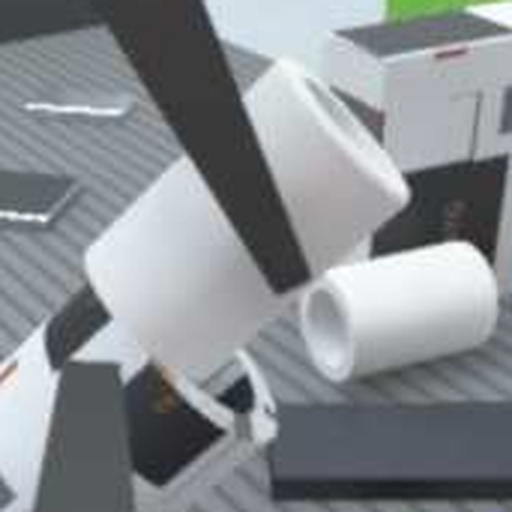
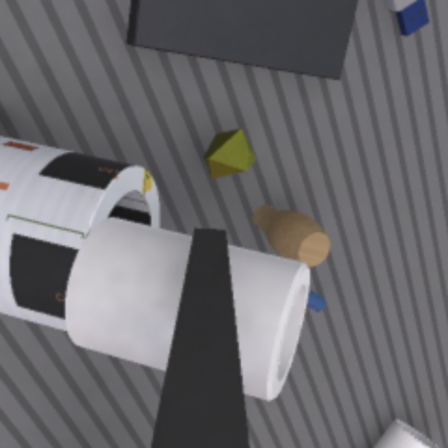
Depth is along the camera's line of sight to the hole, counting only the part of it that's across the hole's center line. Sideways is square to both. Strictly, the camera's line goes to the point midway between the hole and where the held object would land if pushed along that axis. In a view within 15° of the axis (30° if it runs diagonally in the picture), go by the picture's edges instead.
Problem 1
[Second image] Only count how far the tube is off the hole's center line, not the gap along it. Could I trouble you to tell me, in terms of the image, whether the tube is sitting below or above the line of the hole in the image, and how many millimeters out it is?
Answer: Below, 9 mm

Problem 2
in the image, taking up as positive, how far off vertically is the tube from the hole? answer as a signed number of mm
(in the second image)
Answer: -9 mm

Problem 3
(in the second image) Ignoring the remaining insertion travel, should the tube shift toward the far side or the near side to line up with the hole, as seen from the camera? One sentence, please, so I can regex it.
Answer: It should shift toward the far side.

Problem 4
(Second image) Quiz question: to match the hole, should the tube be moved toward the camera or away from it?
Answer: Away from it
